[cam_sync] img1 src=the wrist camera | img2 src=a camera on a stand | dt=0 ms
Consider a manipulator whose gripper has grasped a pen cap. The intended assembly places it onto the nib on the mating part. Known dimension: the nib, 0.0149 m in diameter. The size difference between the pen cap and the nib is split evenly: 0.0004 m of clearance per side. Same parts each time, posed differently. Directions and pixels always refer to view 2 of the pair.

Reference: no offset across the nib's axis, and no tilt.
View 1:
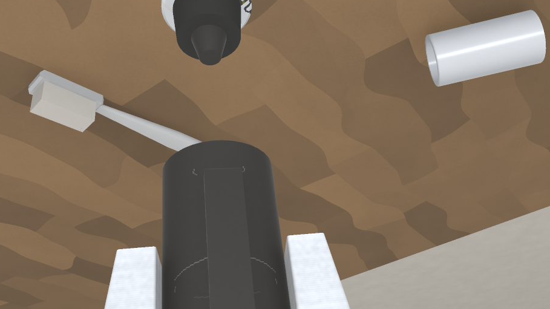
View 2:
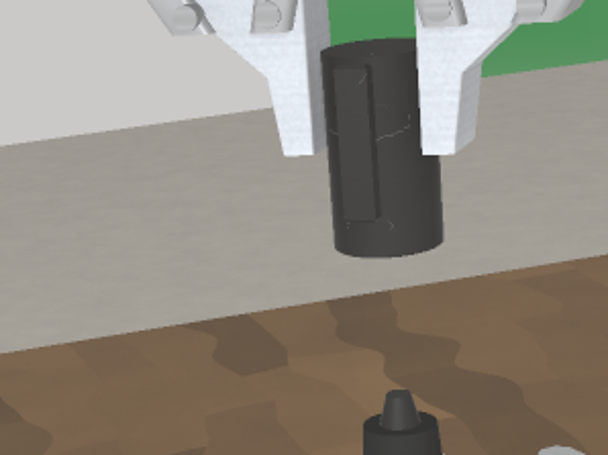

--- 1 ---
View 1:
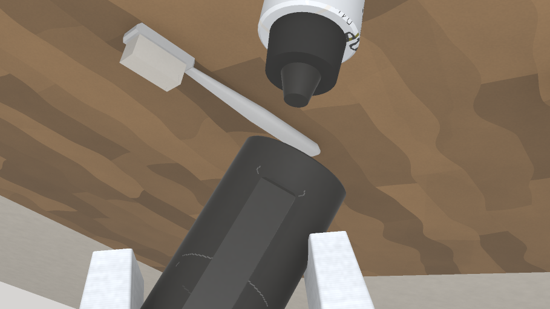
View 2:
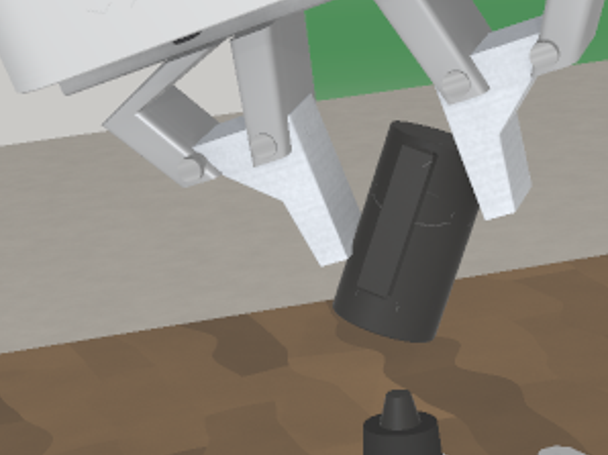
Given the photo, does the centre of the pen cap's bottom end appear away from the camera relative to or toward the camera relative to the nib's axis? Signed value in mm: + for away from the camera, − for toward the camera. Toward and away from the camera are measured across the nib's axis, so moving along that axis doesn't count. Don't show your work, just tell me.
0.6
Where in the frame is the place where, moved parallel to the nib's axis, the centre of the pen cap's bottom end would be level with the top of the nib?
(387, 392)

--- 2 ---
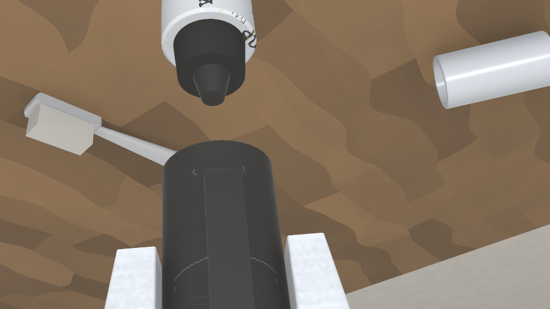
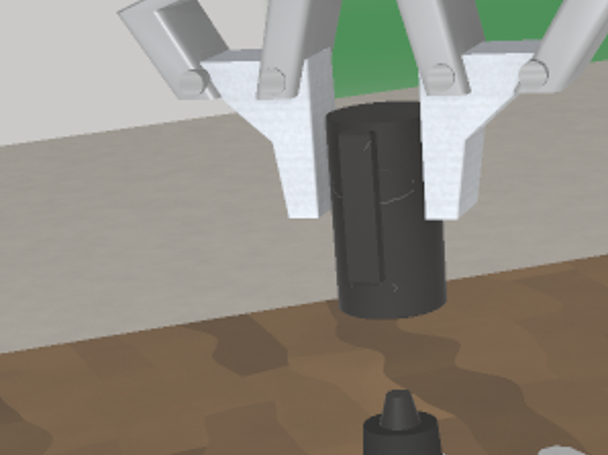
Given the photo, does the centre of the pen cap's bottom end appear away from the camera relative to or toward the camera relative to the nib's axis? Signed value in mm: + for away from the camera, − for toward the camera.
0.0
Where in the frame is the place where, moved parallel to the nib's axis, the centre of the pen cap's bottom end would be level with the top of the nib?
(398, 393)

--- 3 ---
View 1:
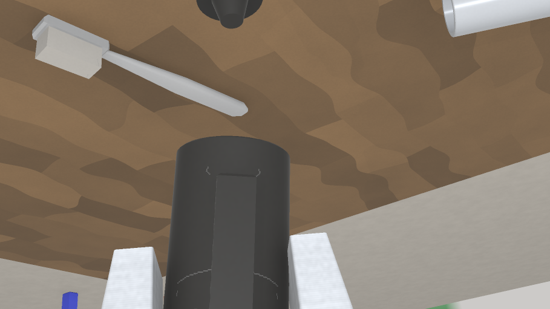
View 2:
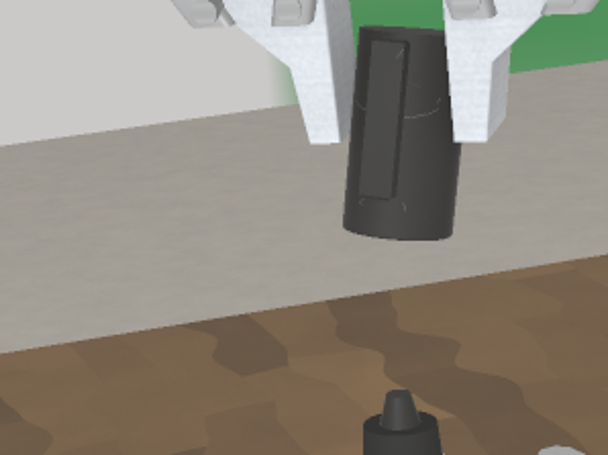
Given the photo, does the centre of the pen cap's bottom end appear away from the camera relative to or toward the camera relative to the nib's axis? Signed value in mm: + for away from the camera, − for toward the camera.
-1.2
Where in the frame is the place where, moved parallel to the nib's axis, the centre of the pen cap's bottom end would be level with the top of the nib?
(407, 395)
